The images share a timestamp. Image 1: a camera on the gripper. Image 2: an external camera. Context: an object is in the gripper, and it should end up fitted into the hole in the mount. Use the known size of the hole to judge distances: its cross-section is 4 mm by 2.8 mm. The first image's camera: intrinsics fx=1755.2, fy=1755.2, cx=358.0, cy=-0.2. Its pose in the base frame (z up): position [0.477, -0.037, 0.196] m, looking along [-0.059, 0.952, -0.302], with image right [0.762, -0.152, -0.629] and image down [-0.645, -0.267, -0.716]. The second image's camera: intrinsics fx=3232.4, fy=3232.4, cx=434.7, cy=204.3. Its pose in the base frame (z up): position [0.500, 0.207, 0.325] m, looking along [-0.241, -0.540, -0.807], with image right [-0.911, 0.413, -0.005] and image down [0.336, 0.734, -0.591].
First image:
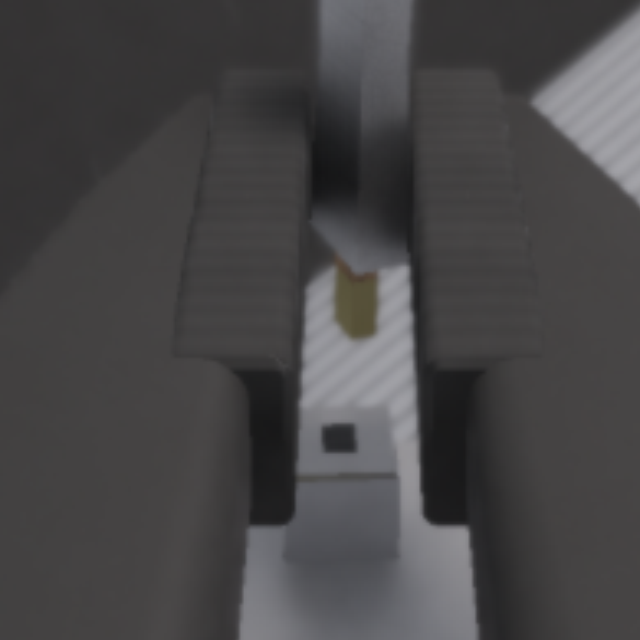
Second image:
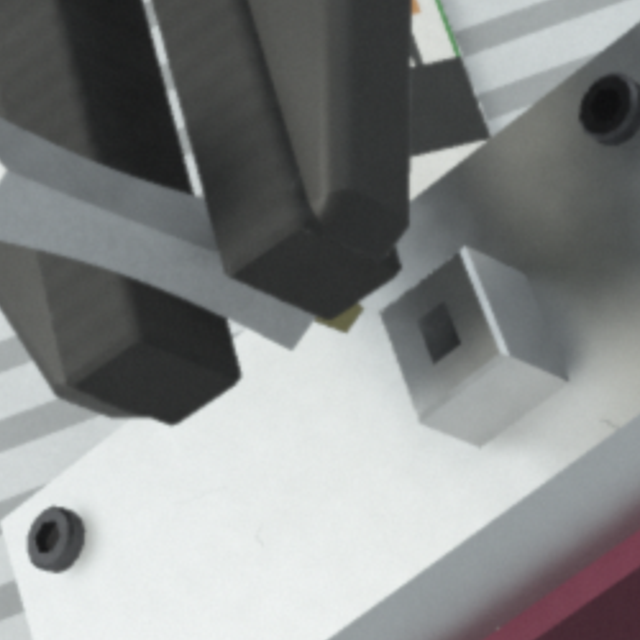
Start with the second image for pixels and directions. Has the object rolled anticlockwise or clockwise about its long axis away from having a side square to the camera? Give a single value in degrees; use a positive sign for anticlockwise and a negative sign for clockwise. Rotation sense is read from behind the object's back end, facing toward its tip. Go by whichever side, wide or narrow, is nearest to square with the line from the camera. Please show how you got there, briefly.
Across its tip, its midline runs from x=334, y=320 to x=352, y=294
Square to the camera, that would run from x=337, y=322 to x=349, y=292
So it's rolled about 20° clockwise
So: -20

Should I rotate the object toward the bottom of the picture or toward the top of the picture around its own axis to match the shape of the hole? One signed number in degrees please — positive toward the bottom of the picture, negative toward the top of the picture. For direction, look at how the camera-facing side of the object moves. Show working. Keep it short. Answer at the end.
Across its tip, its midline runs from x=334, y=320 to x=352, y=294
Matched to the hole, that would run from x=332, y=316 to x=354, y=298
So it's rolled about 19° toward the top of the picture
So: 19

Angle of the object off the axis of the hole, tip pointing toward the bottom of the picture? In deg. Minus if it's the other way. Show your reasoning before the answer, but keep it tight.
Tip at x=343, y=307
30 mm back along its center line: x=44, y=192
If it were straight, that would be at x=47, y=179
The difference has a component of 13.6 px toward the bottom of the picture
At about 15.66 px/mm, that's 13.6 / 15.66 = 0.9 mm
Its back end leans asin(0.9 / 30) = 2° that way, so its tip points toward the top of the picture
So: -2

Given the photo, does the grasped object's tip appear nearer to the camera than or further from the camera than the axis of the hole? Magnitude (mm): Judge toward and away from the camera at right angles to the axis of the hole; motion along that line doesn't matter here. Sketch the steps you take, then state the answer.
The second image: tip at x=343, y=307, hole at x=438, y=332
The first image: tip at x=355, y=329, hole at x=339, y=438
Let g be the gap along the axis, d the offset away from the second image's camera, and s the offset downward in the second image
s ≈ 1.1 mm
In the second image it looks 6.9 mm out along the axis: 0.66 g + 0.75 d = 6.9
In the first image it looks 8.3 mm out along the axis: 0.83 g - 0.42 d + 0.36 s = 8.3
Solving: g = 9.8 mm, d = 0.6 mm
So: 0.6 mm further

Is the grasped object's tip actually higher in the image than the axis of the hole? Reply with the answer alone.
No

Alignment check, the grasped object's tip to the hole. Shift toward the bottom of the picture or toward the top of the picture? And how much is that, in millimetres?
1.1 mm up

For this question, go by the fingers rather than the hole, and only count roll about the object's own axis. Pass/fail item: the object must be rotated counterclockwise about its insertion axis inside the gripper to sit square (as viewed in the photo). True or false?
False
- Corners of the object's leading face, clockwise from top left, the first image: x=333, y=321, x=359, y=316, x=377, y=337, x=350, y=342
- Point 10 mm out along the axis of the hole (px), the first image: x=340, y=327
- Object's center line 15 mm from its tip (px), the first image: x=360, y=151
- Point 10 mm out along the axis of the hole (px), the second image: x=352, y=294
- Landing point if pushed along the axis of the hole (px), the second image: x=427, y=343
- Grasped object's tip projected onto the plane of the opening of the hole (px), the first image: x=354, y=436

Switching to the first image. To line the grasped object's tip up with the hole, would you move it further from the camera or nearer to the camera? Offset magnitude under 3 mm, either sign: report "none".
none
